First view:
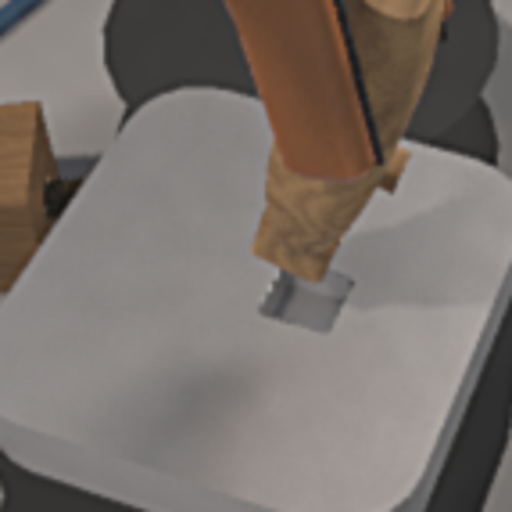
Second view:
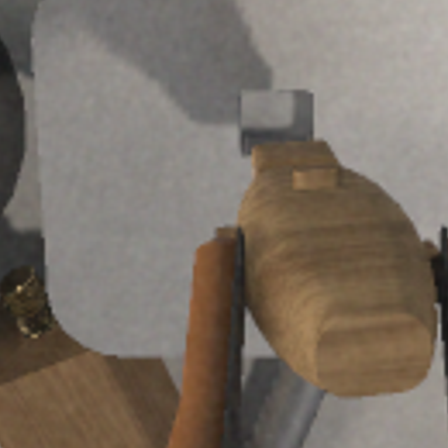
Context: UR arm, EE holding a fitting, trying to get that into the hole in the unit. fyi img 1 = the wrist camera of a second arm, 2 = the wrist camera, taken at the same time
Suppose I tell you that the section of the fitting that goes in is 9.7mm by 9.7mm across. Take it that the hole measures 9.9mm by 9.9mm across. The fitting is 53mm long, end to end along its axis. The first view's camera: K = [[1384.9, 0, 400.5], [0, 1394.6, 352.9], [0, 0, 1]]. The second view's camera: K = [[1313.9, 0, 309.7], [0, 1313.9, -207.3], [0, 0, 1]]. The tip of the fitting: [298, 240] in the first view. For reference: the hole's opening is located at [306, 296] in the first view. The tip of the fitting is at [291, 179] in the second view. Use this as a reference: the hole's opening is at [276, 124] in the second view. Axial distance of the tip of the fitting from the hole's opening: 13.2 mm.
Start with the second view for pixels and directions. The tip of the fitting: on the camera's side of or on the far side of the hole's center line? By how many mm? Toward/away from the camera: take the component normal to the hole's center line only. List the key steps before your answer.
The second view: tip at [291, 179], hole at [276, 124]
The first view: tip at [298, 240], hole at [306, 296]
Let g be the gap along the axis, d the offset away from the second view's camera, and s the offset to the right in the second view
s ≈ 1.9 mm
In the second view it looks 6.6 mm out along the axis: 0.51 g + 0.86 d - 0.01 s = 6.6
In the first view it looks -0.7 mm across the axis (right is positive): -0.91 d - 0.42 s = -0.7
Solving: g = 13.2 mm, d = -0.1 mm
So: 0.1 mm to the camera's side

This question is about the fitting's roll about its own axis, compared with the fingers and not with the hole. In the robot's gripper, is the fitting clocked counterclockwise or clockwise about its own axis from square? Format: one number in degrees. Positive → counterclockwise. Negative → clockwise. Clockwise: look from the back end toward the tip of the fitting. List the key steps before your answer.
Across its tip, its midline runs from [254, 182] to [327, 176]
Square in the fingers, that would run from [254, 181] to [327, 177]
So it's rolled about 2° counterclockwise
So: 2

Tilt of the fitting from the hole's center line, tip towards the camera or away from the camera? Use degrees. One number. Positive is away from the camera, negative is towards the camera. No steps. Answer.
17

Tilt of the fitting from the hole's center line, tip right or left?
Left

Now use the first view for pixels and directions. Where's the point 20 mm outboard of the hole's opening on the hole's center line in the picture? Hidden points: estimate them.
[301, 191]

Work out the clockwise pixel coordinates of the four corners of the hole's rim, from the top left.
[286, 259], [354, 279], [327, 334], [257, 313]

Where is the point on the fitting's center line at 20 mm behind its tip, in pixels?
[330, 157]

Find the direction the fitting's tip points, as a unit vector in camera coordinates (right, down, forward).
[-0.25, 0.39, 0.89]

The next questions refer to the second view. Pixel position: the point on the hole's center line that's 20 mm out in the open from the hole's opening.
[275, 212]

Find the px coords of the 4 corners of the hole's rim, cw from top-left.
[239, 91], [314, 91], [313, 157], [240, 157]

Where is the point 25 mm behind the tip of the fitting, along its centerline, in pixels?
[322, 246]

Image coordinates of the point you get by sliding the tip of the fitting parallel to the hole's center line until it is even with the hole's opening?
[290, 123]

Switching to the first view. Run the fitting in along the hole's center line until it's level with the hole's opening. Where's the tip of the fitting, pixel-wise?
[302, 306]
